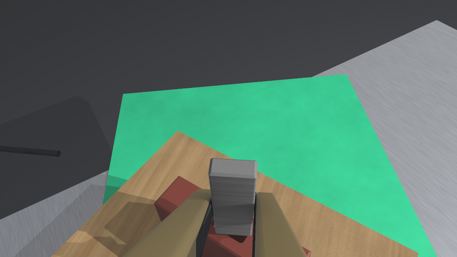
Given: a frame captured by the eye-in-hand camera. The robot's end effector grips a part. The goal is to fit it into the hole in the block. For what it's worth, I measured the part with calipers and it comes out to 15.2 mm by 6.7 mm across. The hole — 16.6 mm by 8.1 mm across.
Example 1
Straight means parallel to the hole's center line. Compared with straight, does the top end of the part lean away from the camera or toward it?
toward
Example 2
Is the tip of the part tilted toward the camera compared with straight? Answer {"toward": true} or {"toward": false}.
{"toward": false}
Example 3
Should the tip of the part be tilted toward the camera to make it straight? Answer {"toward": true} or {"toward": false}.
{"toward": true}
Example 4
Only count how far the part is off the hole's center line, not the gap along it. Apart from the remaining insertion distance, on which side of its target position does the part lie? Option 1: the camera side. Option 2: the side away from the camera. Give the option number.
1
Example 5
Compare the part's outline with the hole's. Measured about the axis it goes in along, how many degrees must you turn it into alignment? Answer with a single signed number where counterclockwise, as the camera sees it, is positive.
-29 degrees
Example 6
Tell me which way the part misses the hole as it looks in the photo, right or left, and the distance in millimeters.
Right, 1.3 millimeters
